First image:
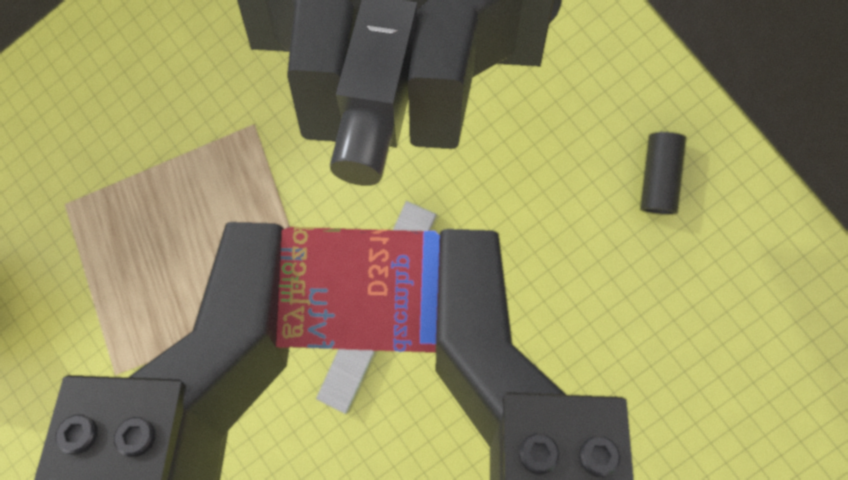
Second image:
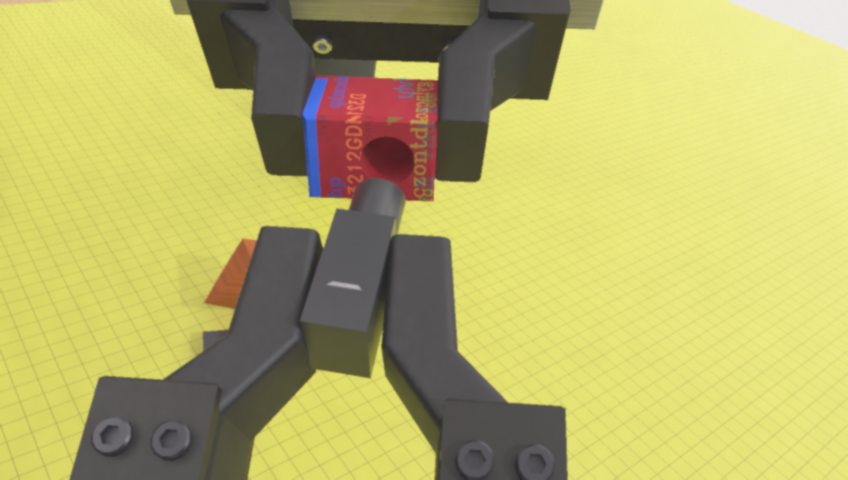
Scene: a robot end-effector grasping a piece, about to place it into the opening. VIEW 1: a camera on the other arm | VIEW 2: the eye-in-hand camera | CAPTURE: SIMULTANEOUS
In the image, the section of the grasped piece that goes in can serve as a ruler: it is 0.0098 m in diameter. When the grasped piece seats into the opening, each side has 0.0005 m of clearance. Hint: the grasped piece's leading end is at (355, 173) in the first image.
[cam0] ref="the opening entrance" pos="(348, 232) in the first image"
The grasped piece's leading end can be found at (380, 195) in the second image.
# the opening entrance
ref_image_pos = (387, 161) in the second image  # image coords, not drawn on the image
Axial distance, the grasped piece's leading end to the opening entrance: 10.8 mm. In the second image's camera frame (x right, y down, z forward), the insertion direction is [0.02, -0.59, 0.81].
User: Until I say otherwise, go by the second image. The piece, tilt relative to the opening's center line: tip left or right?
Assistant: right
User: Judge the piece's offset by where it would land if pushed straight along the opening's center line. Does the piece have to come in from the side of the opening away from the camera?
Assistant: Yes
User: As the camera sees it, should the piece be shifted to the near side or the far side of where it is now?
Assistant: the near side
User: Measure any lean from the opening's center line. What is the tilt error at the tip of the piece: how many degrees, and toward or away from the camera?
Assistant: 18° toward the camera
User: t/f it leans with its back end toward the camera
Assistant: false
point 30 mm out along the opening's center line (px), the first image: (355, 67)
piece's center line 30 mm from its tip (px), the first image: (389, 39)
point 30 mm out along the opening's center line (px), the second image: (376, 250)
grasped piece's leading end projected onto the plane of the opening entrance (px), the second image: (384, 166)
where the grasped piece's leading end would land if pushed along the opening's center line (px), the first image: (352, 233)
